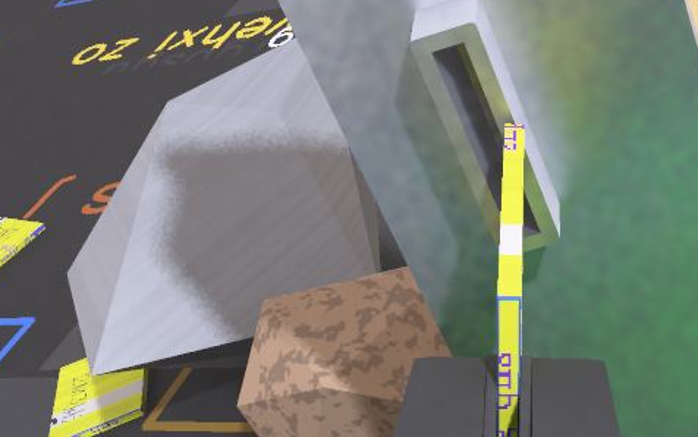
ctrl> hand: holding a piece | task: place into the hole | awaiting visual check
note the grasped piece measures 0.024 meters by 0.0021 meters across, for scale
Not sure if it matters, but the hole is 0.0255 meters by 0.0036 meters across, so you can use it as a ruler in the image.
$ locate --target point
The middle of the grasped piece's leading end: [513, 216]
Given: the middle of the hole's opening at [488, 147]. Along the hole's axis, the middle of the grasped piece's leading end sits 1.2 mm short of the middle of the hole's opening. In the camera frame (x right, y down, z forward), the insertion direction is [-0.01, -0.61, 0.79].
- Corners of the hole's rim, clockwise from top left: [431, 52], [463, 42], [541, 233], [511, 241]
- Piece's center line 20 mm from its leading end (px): [510, 323]
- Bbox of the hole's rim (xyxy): [431, 42, 541, 241]
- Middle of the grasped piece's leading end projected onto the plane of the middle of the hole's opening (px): [514, 210]
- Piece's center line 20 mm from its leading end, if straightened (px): [511, 325]
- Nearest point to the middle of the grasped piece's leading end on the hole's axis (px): [488, 153]

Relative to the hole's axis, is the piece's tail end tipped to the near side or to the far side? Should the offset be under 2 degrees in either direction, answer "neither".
neither

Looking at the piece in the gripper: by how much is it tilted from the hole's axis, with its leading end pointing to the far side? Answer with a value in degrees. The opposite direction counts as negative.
1

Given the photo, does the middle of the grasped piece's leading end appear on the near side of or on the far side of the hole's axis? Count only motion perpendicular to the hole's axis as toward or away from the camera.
Far side

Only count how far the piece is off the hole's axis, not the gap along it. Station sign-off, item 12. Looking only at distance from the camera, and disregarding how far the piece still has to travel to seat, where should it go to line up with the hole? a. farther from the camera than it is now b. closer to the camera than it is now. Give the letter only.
b

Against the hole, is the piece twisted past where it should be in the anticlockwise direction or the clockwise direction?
clockwise
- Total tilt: 1 degree
